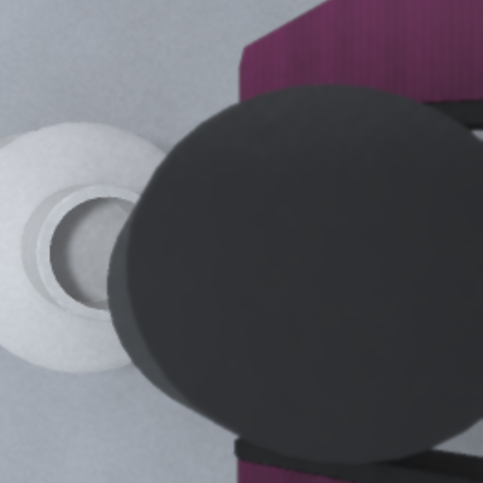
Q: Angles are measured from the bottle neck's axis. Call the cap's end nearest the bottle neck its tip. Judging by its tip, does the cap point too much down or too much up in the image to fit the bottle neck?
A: down

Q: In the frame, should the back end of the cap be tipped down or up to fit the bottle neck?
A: down

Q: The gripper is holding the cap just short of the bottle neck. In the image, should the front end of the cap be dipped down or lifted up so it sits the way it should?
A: up

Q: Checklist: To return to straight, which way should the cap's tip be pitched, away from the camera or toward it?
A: The tip should be pitched 14° toward the camera.

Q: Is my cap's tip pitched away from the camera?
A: Yes.
